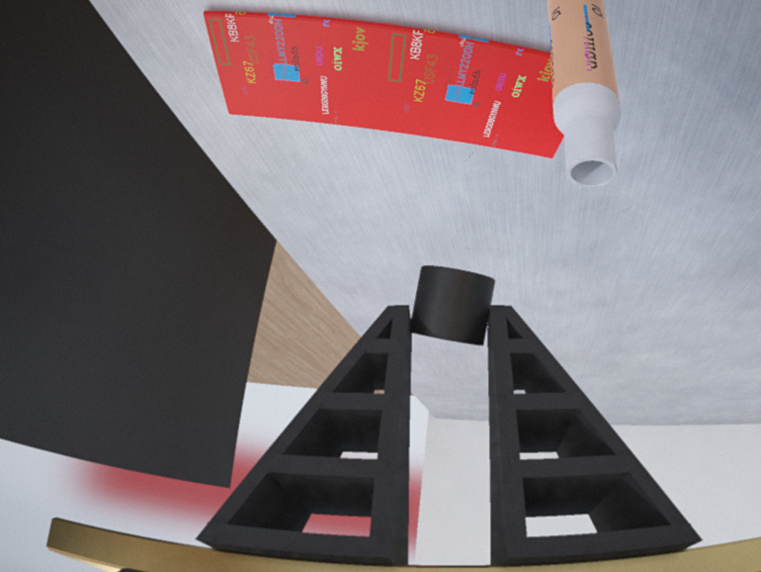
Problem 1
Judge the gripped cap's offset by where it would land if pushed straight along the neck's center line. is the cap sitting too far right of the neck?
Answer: no
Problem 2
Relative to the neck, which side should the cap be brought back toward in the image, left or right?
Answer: Right
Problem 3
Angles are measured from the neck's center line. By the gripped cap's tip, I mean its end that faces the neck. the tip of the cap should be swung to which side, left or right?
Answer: left
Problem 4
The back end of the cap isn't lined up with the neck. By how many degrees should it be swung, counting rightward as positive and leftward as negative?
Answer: +8°
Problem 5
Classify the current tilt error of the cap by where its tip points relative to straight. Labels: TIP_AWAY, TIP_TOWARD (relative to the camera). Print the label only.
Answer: TIP_TOWARD
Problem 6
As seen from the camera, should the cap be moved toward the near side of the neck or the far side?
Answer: near
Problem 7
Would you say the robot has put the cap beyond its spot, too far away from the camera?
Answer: Yes
